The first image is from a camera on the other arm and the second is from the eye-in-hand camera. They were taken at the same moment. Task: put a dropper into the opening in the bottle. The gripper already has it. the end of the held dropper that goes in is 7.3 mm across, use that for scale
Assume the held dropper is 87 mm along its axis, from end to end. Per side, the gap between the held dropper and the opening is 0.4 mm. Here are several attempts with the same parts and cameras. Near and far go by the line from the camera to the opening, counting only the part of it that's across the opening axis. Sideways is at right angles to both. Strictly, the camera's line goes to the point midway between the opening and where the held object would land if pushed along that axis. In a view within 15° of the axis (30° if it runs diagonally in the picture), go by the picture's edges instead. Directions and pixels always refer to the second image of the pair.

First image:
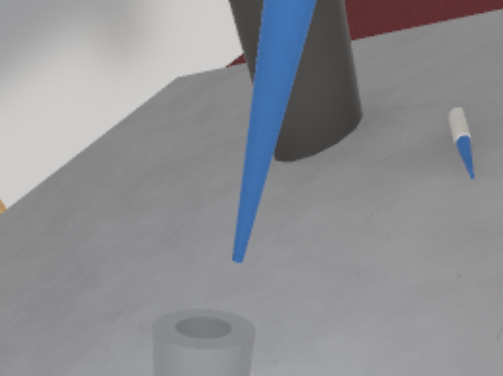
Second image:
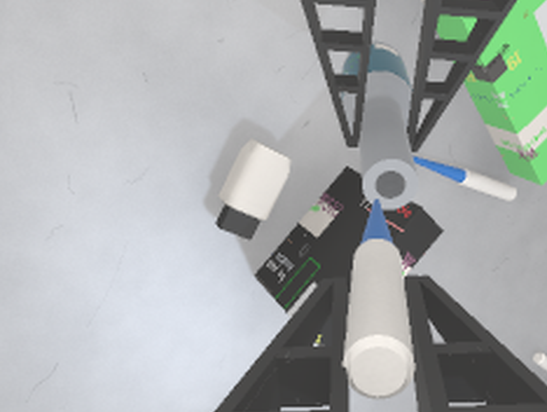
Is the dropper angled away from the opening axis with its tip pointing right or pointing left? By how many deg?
right, 1°

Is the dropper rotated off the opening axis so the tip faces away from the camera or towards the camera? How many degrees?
away, 16°
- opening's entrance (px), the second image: (390, 185)
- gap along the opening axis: 9 mm

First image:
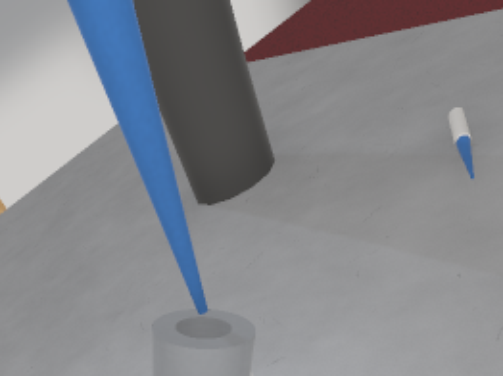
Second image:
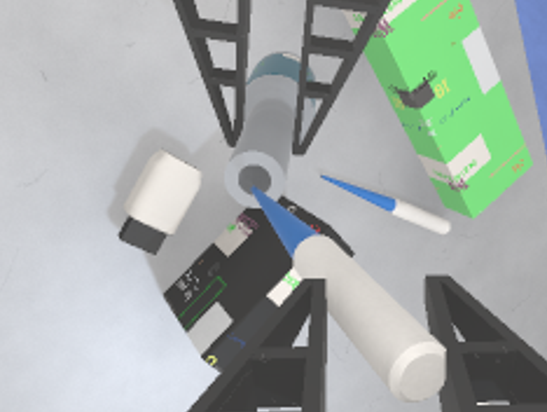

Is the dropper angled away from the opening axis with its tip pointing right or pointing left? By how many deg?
left, 17°

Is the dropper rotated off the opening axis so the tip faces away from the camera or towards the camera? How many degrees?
away, 13°

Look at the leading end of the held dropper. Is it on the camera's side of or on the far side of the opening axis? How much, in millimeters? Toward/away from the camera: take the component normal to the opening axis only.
far side, 1 mm
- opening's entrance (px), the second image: (254, 180)
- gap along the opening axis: 2 mm

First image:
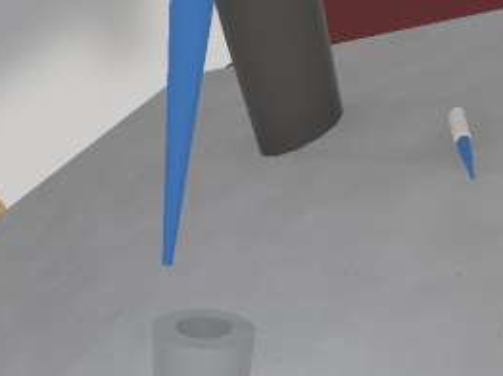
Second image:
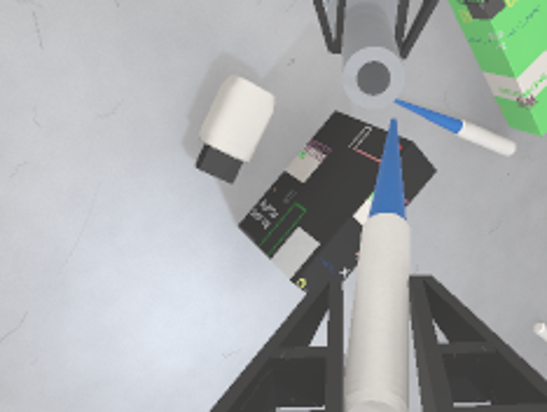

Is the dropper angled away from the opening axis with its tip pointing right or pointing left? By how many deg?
right, 6°

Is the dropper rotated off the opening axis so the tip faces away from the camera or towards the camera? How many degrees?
towards, 2°

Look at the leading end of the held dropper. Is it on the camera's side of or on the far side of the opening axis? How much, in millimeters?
far side, 9 mm
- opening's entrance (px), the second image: (373, 78)
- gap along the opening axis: 6 mm

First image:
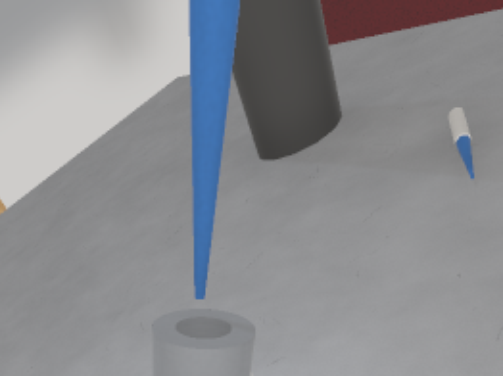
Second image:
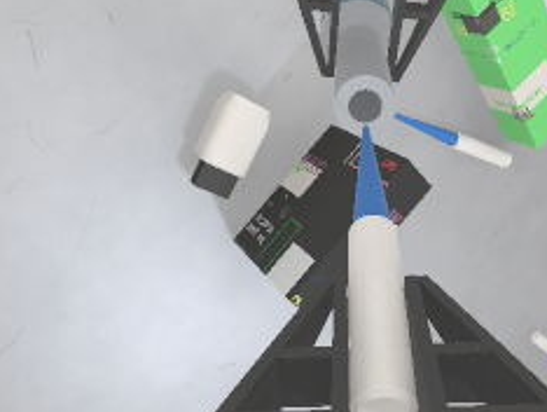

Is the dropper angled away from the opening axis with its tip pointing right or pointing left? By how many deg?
right, 1°

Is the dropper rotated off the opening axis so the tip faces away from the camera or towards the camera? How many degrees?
towards, 1°

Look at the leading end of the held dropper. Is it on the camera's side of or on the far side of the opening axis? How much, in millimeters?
far side, 4 mm
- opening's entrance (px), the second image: (365, 106)
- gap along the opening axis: 3 mm

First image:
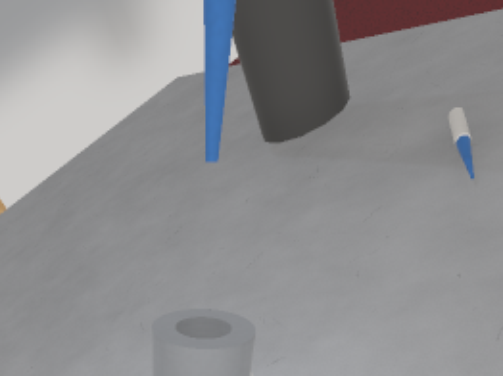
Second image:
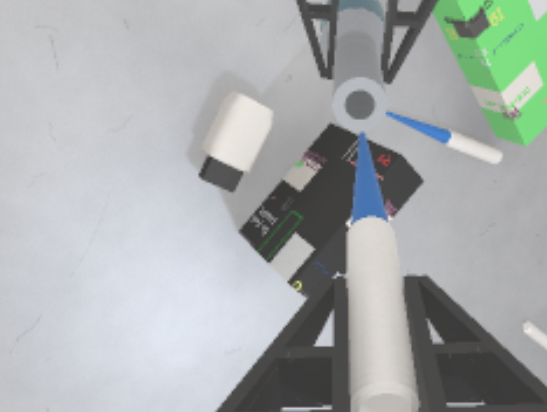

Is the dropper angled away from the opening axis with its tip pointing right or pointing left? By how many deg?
0°

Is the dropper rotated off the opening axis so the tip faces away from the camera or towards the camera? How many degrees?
0°

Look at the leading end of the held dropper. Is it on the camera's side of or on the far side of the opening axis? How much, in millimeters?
0 mm
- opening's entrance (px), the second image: (359, 105)
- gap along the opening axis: 20 mm
